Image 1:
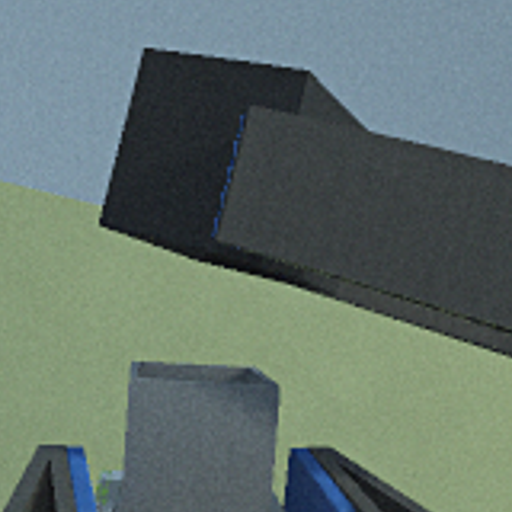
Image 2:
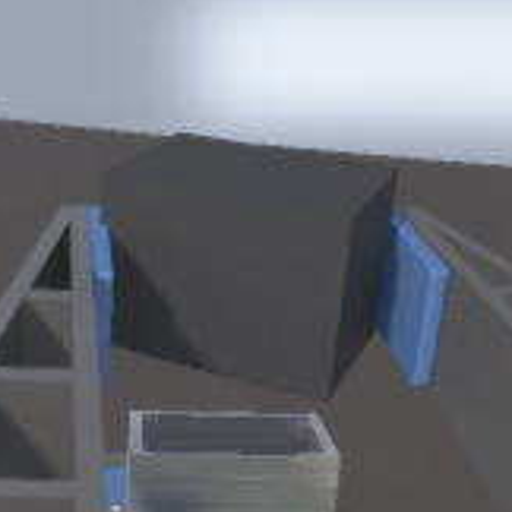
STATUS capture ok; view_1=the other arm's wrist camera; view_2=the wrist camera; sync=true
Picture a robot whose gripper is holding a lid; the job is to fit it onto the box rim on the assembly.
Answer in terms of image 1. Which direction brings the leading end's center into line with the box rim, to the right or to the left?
left

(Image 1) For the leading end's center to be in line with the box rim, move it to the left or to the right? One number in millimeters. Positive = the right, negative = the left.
-2.6

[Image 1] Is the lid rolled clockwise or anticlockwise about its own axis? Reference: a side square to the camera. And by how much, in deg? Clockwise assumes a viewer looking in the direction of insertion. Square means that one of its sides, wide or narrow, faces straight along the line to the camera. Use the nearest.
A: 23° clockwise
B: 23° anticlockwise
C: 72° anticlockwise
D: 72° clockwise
A

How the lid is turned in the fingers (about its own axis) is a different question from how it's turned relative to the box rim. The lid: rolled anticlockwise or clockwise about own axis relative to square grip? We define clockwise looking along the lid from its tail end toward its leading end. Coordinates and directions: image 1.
clockwise

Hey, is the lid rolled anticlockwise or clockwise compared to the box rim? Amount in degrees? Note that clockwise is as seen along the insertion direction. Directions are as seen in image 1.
clockwise, 28°

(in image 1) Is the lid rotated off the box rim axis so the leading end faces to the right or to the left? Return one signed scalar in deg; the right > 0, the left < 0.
-12

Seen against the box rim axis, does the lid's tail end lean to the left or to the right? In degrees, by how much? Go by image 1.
right, 12°
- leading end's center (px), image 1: [225, 263]
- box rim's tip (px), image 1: [198, 372]
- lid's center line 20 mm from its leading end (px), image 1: [263, 110]
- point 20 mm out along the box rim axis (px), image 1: [206, 212]
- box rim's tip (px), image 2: [230, 433]
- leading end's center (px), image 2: [240, 338]
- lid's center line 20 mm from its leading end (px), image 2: [254, 187]
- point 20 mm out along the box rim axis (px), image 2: [240, 285]
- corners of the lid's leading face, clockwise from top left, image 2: [94, 342], [170, 283], [376, 330], [326, 404]
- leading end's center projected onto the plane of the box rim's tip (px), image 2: [233, 440]
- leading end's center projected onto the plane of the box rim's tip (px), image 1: [219, 373]
